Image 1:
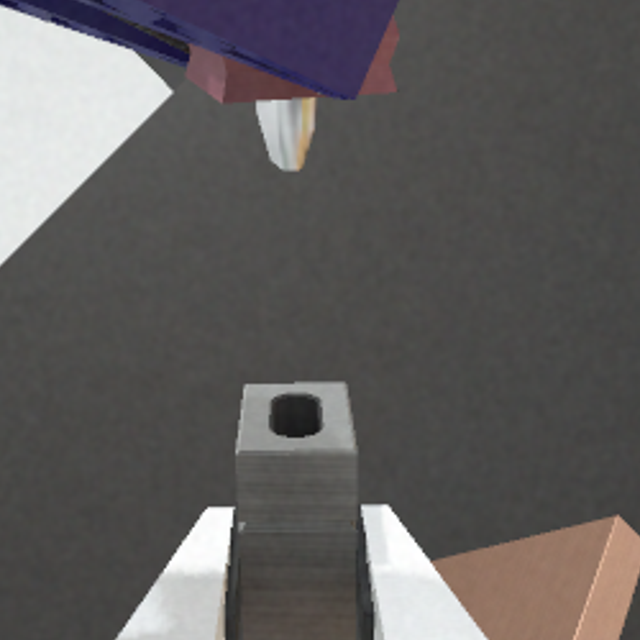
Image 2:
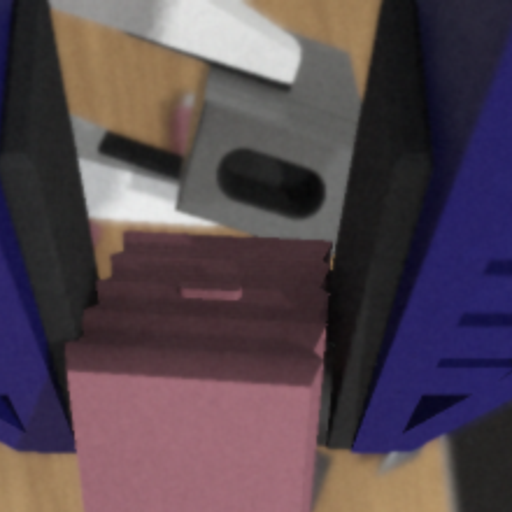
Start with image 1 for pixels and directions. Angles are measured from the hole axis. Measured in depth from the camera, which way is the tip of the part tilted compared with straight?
Away from the camera
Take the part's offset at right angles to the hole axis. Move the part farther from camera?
Yes
